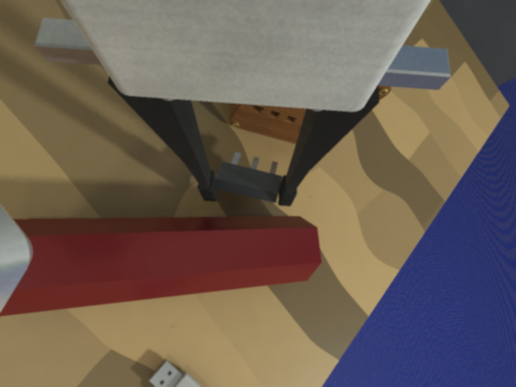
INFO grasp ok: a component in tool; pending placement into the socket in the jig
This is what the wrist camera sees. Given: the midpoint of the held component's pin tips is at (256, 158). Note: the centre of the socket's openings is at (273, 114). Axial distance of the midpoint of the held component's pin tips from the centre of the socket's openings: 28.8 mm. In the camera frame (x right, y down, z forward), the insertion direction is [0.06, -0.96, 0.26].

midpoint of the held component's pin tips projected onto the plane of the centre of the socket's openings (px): (259, 118)
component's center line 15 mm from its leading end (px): (250, 178)
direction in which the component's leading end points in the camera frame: [0.24, -0.87, 0.43]
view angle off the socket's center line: 58°

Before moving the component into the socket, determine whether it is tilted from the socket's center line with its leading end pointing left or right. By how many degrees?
11° right

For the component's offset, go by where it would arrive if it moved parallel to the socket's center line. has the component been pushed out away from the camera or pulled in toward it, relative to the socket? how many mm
pushed out away from the camera, 5 mm

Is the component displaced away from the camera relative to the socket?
Yes
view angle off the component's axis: 57°

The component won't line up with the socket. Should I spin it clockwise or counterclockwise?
Spin it 22° clockwise.

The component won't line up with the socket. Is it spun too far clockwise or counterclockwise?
It's spun 22° too far counterclockwise.

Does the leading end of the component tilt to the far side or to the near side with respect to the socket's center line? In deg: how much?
10° to the far side

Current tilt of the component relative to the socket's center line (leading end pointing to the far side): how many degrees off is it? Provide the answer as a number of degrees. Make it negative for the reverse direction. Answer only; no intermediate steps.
+10
